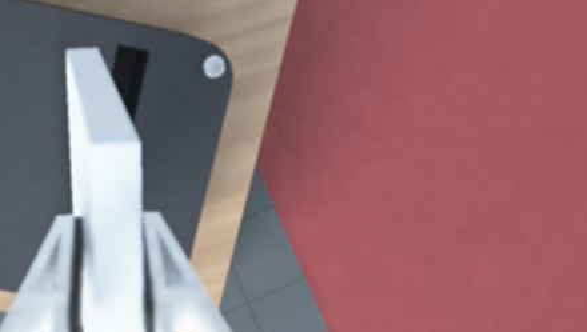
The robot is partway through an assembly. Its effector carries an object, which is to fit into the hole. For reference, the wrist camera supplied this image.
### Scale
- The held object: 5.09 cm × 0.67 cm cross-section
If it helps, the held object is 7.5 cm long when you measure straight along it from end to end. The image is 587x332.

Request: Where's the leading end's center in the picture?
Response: [86, 160]

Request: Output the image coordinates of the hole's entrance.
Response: [110, 154]

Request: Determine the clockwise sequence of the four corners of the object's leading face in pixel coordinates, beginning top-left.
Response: [66, 49], [97, 48], [104, 262], [76, 264]

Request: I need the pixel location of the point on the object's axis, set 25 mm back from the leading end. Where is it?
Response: [94, 197]

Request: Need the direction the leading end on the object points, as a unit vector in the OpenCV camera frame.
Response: [-0.09, -0.33, 0.94]

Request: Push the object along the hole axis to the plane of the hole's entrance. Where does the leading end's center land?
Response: [85, 152]

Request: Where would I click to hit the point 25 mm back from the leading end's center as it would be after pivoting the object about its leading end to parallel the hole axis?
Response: [88, 185]

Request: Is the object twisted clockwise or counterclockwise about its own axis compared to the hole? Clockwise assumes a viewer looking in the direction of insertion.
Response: Counterclockwise

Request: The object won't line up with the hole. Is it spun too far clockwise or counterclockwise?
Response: It's spun 14° too far counterclockwise.

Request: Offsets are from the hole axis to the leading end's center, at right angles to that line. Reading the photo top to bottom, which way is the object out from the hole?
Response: Toward the top

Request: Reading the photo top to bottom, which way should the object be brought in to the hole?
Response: Toward the bottom

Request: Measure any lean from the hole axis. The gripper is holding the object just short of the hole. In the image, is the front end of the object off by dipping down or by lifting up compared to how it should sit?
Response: up
